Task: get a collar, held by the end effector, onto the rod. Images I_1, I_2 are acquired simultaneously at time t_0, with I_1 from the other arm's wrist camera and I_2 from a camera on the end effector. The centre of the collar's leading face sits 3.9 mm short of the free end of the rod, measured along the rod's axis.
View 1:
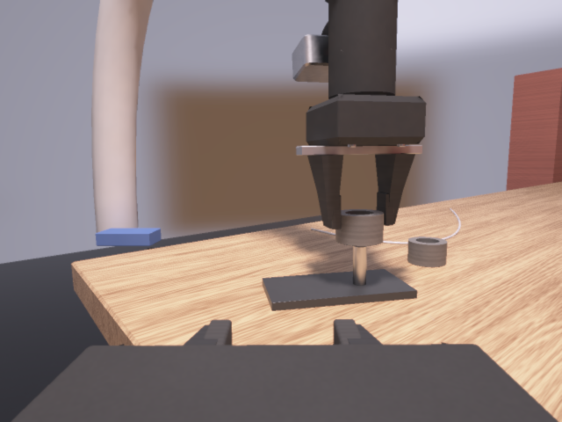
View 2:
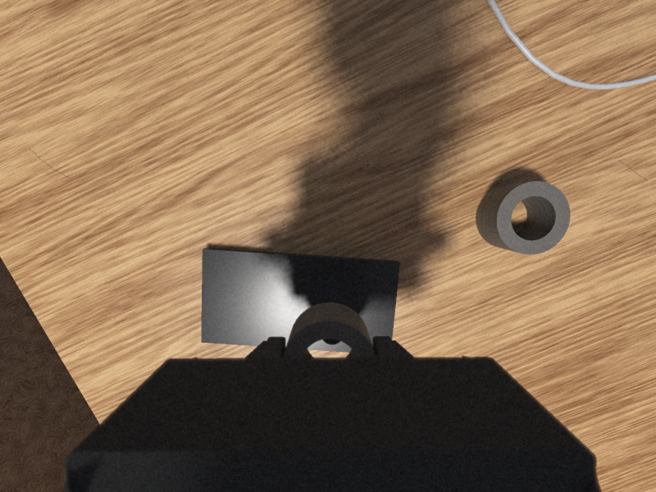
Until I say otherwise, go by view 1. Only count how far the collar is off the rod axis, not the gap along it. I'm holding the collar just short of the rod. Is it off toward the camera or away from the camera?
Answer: It's off toward the camera.
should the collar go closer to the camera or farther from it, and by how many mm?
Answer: farther from the camera, 1.3 mm
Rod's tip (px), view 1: [359, 245]
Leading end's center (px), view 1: [359, 240]
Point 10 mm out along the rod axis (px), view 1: [360, 232]
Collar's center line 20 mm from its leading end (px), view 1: [359, 212]
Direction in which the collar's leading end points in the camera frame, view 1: [0.02, 0.99, 0.15]
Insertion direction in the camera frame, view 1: [0.02, 0.99, 0.14]
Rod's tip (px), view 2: [332, 334]
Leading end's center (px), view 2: [329, 340]
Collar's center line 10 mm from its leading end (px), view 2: [329, 351]
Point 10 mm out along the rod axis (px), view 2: [332, 345]
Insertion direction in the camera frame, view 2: [0.00, -0.14, 0.99]
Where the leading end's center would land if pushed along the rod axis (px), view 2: [329, 336]
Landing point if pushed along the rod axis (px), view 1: [359, 246]
